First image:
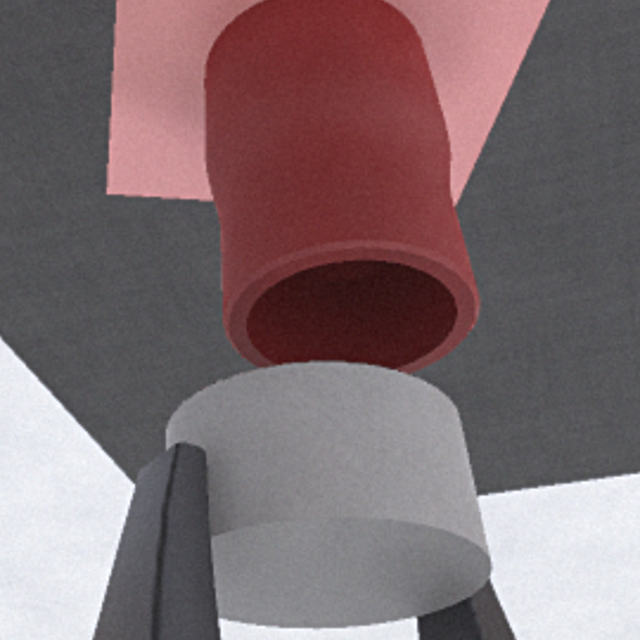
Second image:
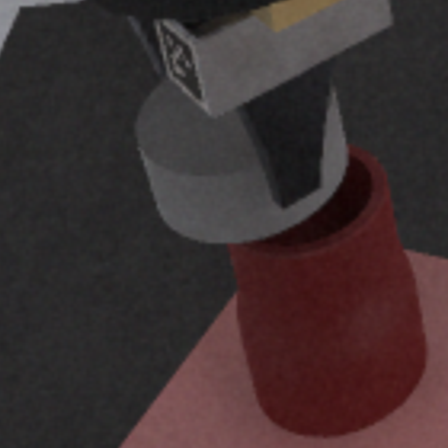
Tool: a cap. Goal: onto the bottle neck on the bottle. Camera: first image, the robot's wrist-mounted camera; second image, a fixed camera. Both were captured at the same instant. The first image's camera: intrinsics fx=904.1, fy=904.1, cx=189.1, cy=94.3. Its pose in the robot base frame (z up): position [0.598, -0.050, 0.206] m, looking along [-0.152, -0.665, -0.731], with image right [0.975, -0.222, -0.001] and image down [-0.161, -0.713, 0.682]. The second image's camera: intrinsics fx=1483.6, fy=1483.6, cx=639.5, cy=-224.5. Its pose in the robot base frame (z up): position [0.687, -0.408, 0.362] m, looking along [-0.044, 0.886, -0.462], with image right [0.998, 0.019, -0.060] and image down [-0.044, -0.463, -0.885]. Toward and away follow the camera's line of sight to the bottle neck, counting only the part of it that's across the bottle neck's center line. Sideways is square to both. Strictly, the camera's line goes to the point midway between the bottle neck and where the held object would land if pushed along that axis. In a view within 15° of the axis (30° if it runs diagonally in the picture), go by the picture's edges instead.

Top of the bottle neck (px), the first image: (350, 323)
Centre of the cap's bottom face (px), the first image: (311, 434)
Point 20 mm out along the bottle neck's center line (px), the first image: (371, 460)
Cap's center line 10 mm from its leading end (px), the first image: (318, 508)
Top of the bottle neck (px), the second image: (304, 195)
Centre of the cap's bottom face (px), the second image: (253, 173)
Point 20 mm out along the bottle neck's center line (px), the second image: (289, 124)
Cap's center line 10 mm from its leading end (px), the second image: (243, 137)
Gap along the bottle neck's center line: 12.6 mm
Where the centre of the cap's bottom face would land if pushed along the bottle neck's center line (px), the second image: (263, 217)
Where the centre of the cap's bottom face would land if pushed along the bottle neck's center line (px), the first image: (303, 352)

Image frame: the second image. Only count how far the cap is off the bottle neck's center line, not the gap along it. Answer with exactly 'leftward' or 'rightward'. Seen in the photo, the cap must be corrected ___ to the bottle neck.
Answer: rightward

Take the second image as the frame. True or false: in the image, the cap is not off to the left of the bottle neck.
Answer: False

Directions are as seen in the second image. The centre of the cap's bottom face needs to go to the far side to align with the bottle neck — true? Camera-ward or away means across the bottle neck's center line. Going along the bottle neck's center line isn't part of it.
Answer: Yes

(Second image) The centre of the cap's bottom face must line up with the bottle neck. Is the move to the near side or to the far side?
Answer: Far side

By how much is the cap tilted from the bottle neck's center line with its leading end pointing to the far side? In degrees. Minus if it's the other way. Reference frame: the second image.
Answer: 1

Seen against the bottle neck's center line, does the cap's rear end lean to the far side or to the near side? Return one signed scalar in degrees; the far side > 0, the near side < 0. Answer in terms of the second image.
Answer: -1
